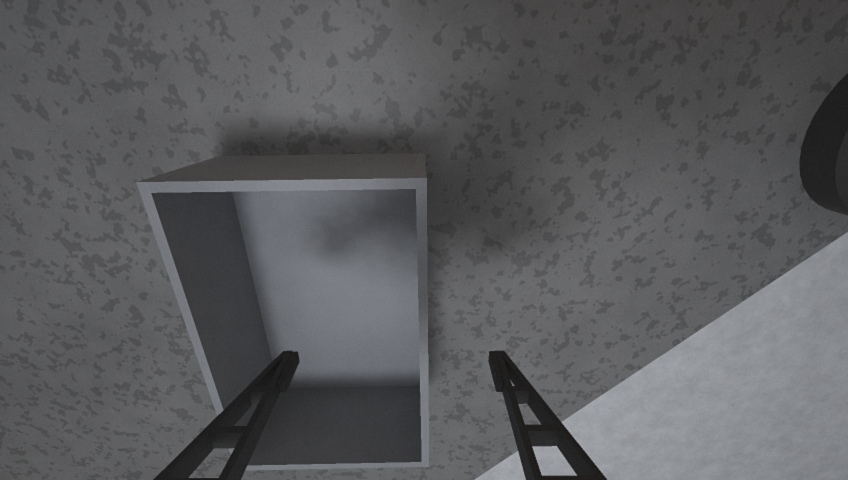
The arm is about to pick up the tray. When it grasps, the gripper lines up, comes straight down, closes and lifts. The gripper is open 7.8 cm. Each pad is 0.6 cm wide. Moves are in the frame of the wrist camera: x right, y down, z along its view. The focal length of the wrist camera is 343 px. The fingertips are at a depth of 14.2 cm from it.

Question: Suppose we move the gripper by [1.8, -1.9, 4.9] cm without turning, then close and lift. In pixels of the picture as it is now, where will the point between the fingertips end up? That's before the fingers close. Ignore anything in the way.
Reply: [433, 292]

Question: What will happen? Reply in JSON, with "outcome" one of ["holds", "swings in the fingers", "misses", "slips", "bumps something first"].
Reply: {"outcome": "holds"}

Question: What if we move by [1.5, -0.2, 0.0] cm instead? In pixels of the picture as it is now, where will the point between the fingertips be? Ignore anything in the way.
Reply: [430, 352]

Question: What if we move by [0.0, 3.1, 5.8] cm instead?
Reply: [402, 374]

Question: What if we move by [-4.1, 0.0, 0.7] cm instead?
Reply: [302, 350]

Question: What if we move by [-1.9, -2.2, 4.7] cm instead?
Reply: [367, 287]

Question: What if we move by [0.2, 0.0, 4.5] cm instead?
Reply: [405, 328]

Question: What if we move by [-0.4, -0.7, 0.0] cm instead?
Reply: [385, 339]

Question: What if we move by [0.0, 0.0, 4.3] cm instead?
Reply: [401, 328]

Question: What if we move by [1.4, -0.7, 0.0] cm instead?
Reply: [427, 339]
